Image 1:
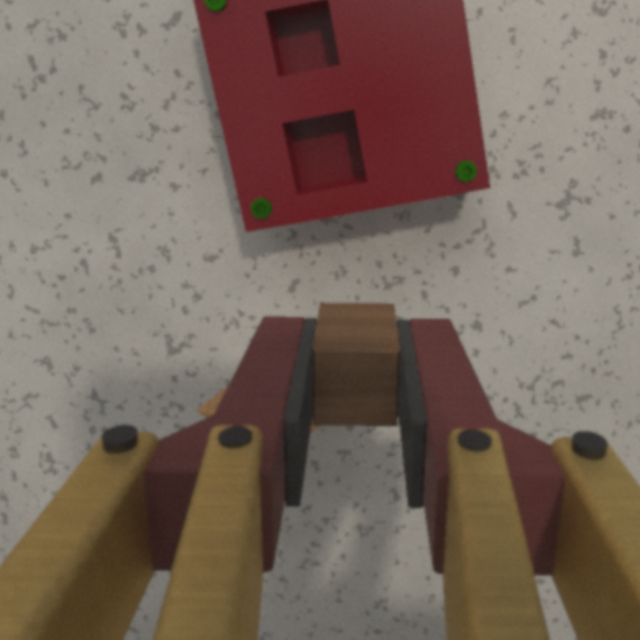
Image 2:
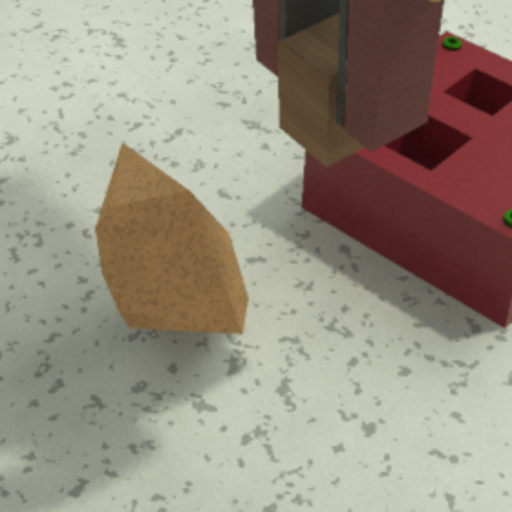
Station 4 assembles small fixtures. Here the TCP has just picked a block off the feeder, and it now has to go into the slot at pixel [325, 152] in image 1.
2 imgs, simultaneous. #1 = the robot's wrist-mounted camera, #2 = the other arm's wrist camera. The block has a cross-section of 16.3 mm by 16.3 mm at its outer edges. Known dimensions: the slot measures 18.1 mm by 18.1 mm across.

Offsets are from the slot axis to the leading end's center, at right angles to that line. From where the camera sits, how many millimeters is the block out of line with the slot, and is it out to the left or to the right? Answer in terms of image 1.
8 mm, to the right
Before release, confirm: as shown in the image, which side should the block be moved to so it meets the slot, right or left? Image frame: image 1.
Left
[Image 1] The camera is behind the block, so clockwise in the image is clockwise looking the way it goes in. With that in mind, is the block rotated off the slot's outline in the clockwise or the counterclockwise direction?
It's rotated off in the clockwise direction.
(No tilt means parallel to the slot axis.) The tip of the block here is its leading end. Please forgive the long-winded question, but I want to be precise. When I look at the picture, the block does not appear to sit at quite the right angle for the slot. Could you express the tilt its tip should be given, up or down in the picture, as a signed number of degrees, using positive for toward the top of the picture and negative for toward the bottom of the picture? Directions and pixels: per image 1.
-4°
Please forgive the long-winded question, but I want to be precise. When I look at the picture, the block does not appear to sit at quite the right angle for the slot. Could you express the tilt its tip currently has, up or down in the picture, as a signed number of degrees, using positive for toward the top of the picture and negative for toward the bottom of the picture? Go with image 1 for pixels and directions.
+4°
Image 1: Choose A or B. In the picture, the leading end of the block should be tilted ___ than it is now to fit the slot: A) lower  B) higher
A
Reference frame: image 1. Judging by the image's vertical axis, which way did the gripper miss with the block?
Down
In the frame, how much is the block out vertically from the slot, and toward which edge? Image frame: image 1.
39 mm, toward the bottom edge
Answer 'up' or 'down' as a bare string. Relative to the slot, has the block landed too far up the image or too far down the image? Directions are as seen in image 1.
down
